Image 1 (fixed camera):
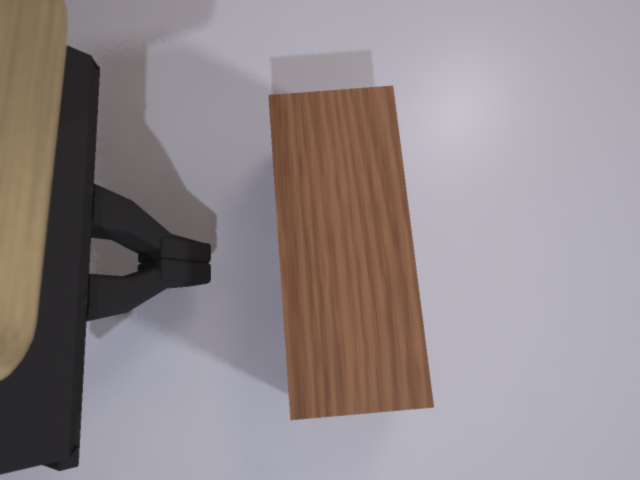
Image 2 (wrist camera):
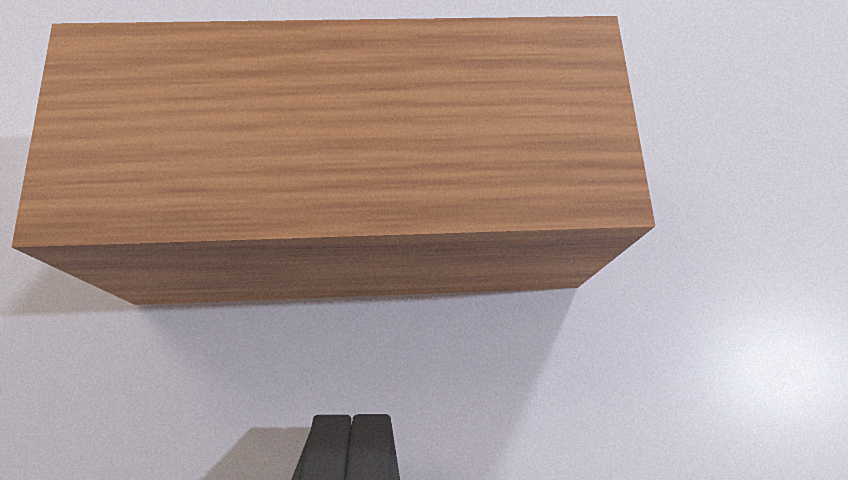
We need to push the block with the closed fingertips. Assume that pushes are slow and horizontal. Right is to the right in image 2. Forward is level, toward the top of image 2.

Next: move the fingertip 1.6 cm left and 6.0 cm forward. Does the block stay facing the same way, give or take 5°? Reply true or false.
false

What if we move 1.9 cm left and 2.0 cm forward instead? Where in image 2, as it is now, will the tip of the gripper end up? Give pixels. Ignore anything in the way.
[270, 350]

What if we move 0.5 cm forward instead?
[354, 423]
